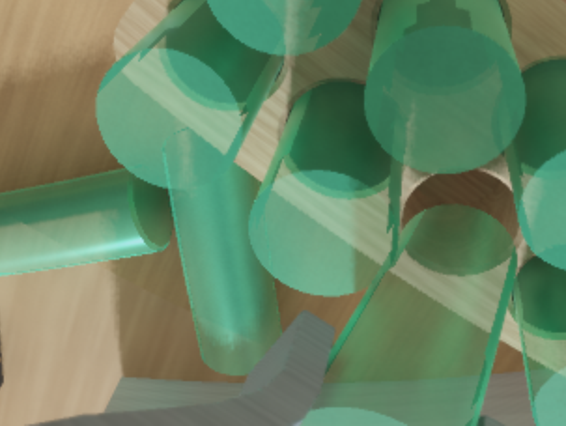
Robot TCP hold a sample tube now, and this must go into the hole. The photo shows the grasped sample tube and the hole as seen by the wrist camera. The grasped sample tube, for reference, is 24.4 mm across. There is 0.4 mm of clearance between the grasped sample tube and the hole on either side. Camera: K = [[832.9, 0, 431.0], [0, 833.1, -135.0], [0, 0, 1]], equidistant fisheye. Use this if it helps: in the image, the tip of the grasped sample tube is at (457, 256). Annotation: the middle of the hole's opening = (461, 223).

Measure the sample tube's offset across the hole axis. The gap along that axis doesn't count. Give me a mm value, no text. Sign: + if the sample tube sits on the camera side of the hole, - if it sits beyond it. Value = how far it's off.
-1.8
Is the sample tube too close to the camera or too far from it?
Too far
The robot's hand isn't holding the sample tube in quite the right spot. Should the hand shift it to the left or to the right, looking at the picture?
It should shift it to the right.
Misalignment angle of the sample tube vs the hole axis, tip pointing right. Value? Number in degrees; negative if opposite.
+11
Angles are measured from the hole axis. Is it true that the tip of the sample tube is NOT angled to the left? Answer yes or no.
yes
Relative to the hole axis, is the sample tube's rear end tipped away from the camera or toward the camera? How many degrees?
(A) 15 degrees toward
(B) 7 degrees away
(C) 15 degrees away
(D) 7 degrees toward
D
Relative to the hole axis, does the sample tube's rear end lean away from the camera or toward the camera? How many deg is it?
toward, 7 degrees
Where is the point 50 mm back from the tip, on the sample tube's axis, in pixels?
(397, 398)
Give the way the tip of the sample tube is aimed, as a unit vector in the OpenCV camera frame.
[0.20, 0.00, 0.98]
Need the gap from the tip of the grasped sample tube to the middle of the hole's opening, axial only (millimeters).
10.5 mm
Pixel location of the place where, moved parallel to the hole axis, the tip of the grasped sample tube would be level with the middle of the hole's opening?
(455, 230)
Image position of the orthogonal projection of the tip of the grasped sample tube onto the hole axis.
(463, 248)
